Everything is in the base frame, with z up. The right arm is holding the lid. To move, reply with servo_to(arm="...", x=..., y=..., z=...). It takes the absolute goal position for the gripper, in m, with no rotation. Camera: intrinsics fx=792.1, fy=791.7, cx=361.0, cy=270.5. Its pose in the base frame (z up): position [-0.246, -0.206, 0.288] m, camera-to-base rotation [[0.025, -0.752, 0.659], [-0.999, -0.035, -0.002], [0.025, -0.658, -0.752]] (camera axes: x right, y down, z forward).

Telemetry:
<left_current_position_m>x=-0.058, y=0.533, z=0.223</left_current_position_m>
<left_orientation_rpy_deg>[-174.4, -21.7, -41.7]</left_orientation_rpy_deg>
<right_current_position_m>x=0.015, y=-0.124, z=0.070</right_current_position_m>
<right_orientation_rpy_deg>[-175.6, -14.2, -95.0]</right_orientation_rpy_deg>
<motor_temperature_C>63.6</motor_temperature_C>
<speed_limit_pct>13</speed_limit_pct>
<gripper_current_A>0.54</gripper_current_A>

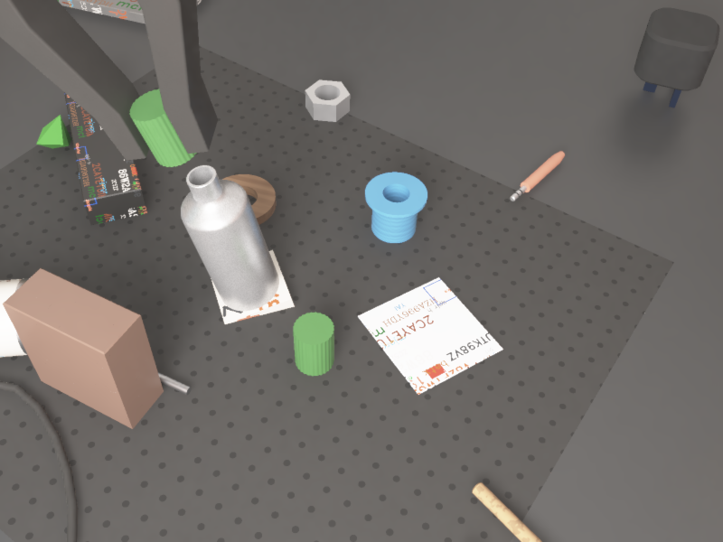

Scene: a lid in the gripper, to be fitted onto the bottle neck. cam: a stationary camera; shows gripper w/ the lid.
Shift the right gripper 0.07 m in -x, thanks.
servo_to(arm="right", x=-0.055, y=-0.124, z=0.070)
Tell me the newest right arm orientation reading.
[-175.6, -14.2, -95.0]
